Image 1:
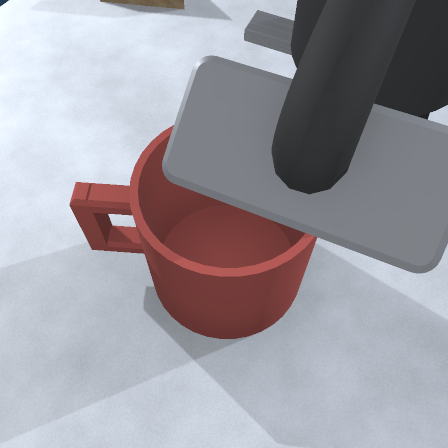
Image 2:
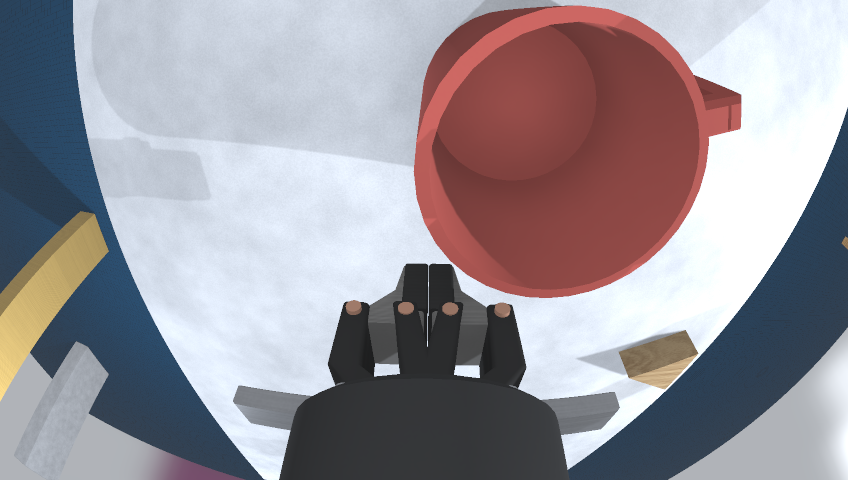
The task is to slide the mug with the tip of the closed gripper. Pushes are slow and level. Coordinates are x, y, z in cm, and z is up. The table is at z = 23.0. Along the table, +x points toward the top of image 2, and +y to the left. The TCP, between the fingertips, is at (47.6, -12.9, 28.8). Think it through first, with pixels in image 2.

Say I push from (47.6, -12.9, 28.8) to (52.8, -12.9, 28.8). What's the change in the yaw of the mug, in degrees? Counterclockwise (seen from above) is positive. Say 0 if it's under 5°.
Center of mass: (550, 118)
Path: (428, 288) to (430, 148)
Looking along the push, its line passes 4.2 cm left of the center of mass.
Pushing on the left turns it clockwise.
Answer: -35
